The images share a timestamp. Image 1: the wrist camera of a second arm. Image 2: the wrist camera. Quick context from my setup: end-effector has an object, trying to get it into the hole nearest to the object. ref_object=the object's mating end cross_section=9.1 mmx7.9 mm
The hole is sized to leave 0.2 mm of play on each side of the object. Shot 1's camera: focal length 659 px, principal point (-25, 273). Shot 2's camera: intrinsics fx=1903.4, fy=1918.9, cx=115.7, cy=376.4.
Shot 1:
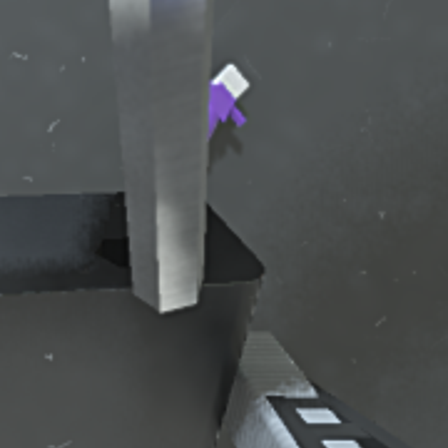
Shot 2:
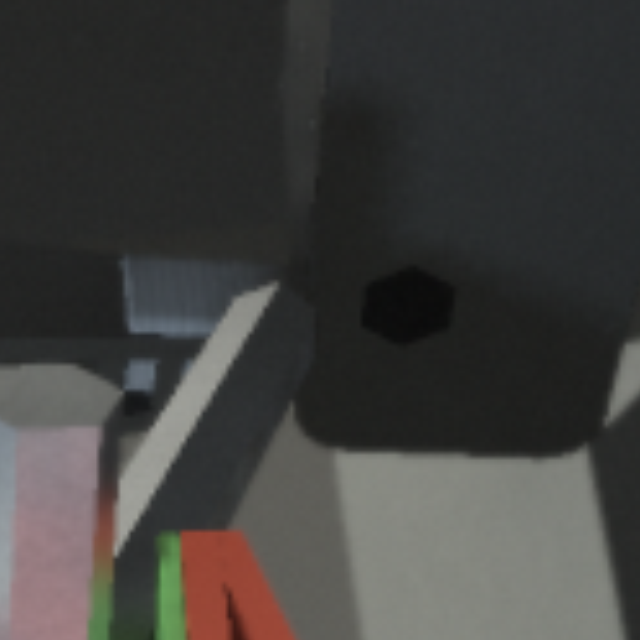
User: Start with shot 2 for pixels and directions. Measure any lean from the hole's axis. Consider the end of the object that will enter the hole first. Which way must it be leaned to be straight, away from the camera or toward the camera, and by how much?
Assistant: Toward the camera, 18°
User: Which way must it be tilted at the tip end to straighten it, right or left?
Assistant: left
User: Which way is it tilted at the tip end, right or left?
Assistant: right
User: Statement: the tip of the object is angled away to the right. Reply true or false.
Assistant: true
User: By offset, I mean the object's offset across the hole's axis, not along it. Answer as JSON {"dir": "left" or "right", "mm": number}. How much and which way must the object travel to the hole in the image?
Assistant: {"dir": "right", "mm": 12.2}
